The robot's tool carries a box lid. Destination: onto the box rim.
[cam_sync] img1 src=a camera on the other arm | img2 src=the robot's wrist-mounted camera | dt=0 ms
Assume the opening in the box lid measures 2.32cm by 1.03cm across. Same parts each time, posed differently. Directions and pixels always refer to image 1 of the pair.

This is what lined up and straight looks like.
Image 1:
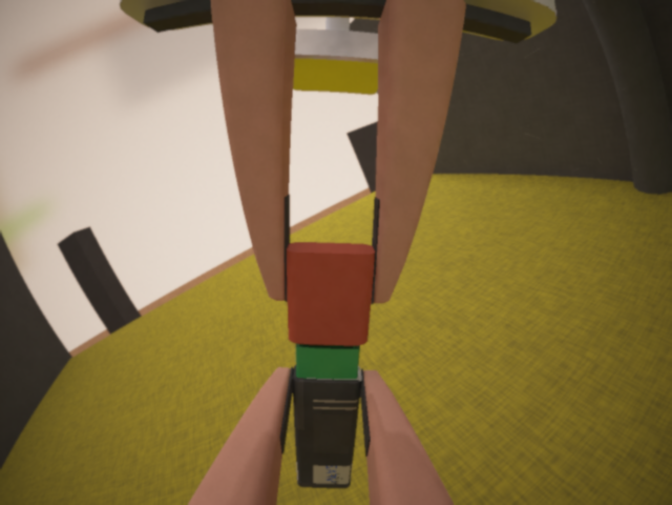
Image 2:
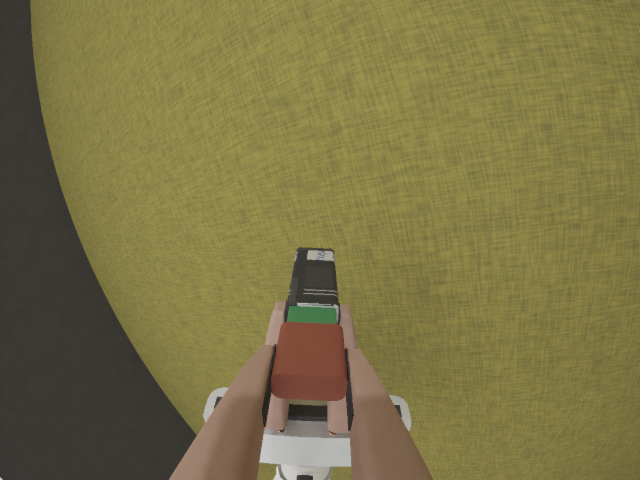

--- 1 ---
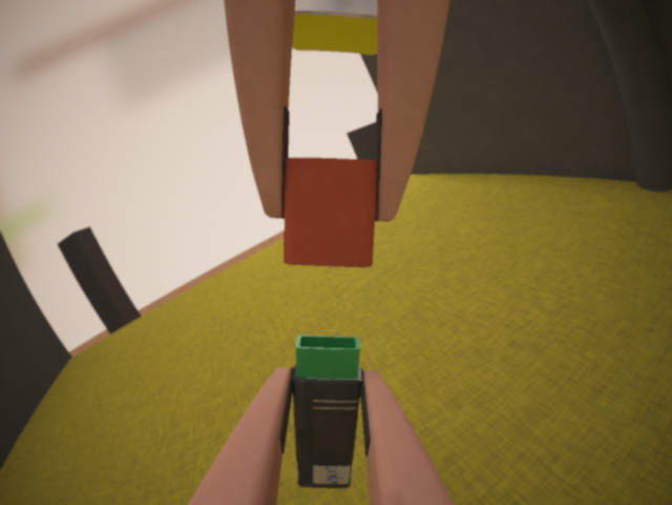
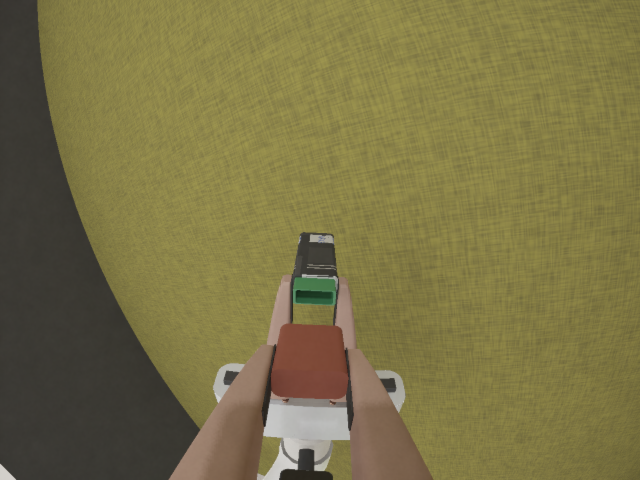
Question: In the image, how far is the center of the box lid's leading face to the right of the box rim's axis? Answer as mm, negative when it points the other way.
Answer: -1
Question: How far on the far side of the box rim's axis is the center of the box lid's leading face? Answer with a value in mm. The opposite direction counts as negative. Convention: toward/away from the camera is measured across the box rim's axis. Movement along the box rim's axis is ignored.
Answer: -2
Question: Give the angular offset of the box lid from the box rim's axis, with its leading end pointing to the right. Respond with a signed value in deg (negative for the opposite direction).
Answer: 0
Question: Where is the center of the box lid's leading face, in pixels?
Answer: x=328, y=262
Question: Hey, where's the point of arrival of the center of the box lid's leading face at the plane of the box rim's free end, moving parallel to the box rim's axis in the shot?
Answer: x=325, y=345
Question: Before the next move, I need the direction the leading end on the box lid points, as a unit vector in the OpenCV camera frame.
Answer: [-0.04, 0.99, 0.17]
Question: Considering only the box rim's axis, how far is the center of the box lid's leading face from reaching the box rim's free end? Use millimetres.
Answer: 29 mm

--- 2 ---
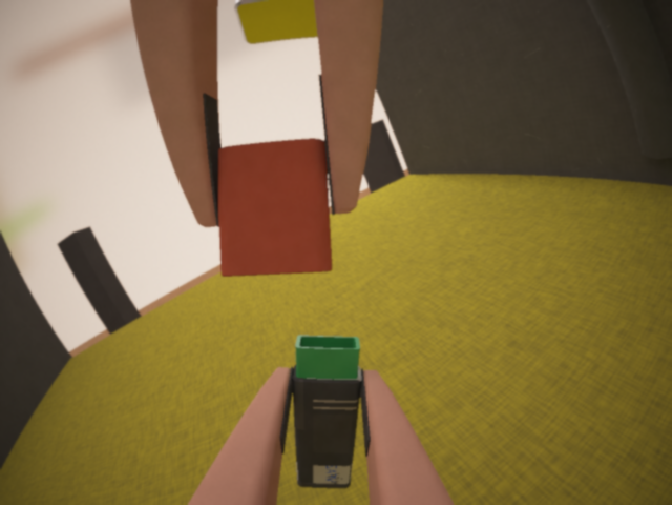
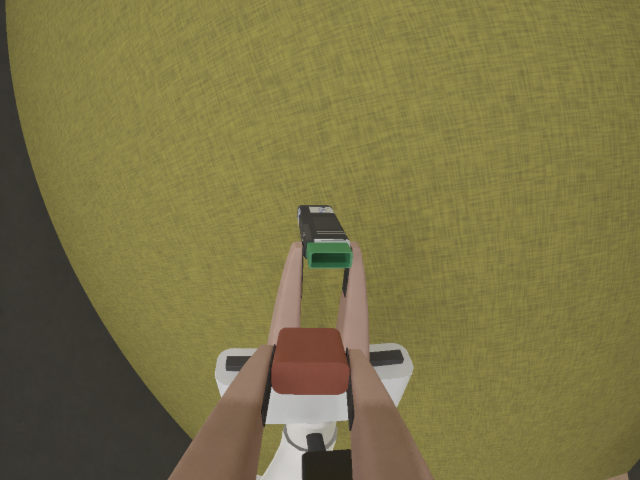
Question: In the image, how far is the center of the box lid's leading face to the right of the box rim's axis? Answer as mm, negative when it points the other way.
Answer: -14
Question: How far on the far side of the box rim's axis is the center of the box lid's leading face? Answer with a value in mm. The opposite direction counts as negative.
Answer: -22
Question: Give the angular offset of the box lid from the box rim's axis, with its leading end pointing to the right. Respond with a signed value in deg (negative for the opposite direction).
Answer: 4
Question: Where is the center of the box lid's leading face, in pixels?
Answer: x=277, y=273
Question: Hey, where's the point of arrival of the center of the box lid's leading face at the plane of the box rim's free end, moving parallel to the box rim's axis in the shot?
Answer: x=282, y=381
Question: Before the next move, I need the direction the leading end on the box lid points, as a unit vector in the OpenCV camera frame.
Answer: [0.05, 1.00, 0.00]
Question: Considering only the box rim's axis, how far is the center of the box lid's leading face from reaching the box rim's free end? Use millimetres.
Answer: 32 mm

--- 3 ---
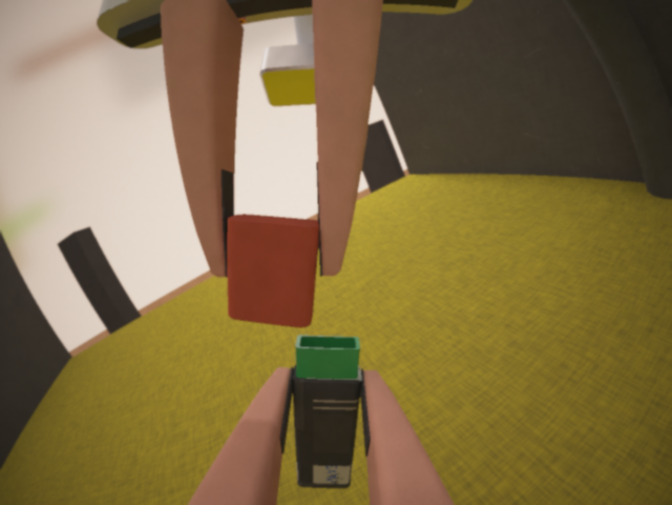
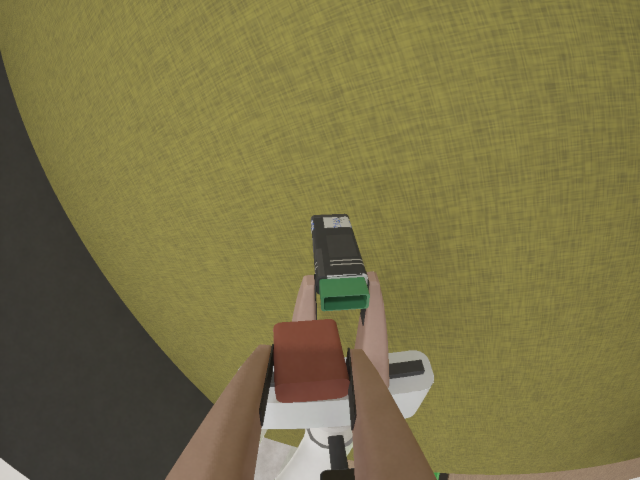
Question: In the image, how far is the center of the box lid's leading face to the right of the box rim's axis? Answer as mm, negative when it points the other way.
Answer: -19
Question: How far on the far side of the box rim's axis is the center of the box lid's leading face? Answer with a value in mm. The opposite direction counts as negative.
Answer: -3
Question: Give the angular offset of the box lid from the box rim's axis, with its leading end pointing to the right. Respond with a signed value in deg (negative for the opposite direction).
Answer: -4
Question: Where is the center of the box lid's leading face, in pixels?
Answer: x=271, y=315
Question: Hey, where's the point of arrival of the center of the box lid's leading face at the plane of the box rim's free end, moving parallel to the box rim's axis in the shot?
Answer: x=272, y=346
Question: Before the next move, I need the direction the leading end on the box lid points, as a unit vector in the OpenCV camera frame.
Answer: [-0.09, 0.96, 0.26]
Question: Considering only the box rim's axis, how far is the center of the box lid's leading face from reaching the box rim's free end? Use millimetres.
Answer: 12 mm

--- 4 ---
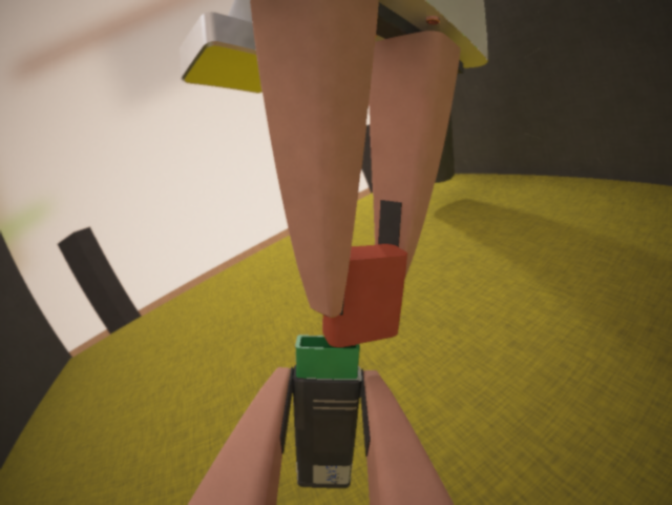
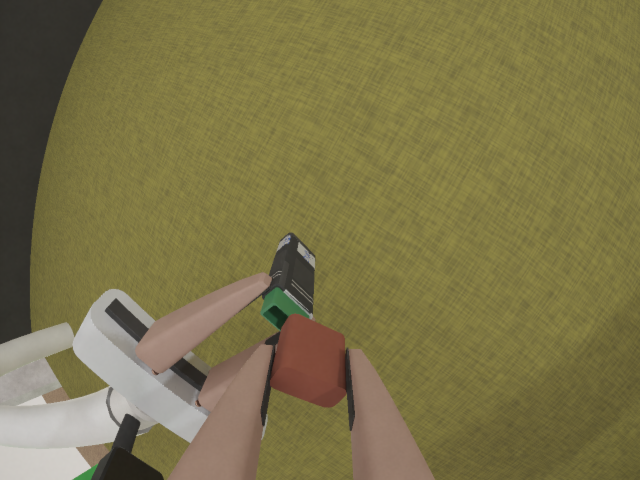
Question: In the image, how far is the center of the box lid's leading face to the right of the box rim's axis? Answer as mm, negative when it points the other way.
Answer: 11
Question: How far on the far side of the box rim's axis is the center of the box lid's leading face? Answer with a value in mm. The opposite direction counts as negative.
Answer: 6
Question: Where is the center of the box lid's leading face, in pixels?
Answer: x=360, y=333
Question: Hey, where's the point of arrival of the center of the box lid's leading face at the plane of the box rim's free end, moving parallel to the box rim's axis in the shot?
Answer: x=360, y=334
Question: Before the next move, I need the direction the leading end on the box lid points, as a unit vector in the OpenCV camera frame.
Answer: [-0.03, 0.95, 0.31]
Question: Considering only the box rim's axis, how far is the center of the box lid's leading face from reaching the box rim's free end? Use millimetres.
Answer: 1 mm
